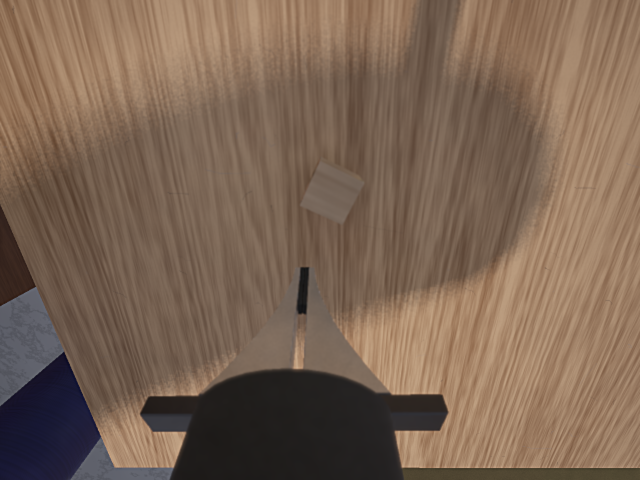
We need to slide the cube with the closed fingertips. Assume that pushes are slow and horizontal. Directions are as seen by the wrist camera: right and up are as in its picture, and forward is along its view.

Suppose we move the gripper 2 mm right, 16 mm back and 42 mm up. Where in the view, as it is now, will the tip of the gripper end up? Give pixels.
(307, 182)

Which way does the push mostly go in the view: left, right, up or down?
up

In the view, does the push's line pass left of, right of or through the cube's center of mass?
Left of it

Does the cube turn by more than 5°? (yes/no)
yes

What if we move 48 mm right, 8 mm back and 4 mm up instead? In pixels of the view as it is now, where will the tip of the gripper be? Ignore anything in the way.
(403, 265)

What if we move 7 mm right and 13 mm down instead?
(318, 297)

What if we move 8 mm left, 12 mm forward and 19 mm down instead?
(292, 303)
